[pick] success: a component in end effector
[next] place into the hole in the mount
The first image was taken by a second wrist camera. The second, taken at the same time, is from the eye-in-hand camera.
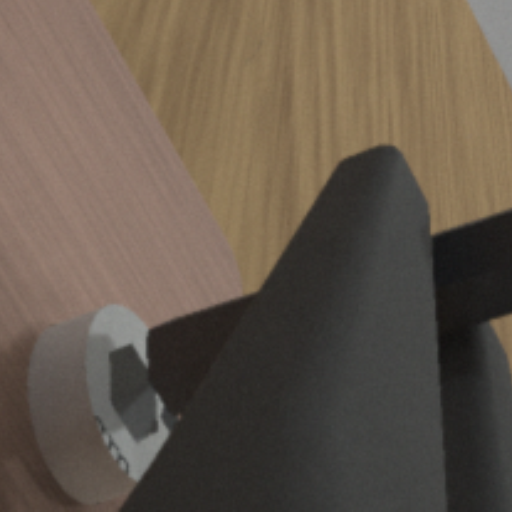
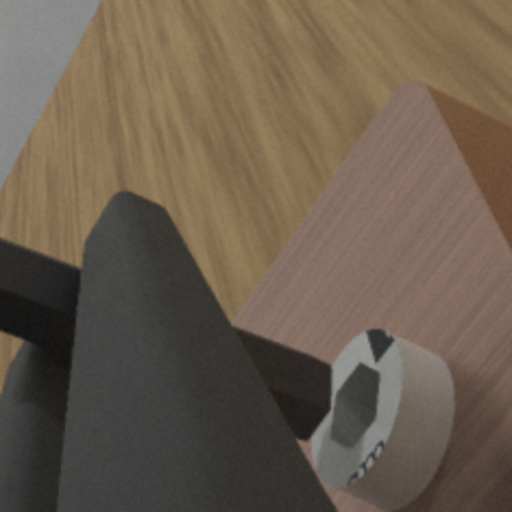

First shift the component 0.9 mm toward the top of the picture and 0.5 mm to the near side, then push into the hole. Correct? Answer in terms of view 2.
Not yet. Tilt the component's tail end 3.3° toward the top of the picture and 3.4° to the far side, pivoting on its tip. Then make that move, and guide it straight in.
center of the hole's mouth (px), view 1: (133, 392)
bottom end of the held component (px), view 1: (167, 368)
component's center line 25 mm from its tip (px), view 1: (459, 276)
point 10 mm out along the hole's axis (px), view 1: (247, 352)
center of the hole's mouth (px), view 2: (354, 406)
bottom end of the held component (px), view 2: (313, 399)
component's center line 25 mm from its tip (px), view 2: (53, 303)
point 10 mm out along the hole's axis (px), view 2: (254, 360)
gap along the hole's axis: 3.6 mm
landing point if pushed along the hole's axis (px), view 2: (348, 415)
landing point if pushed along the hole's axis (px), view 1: (127, 382)
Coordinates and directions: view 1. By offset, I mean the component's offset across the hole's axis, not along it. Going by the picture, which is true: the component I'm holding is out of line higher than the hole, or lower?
higher
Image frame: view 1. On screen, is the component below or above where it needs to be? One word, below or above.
above
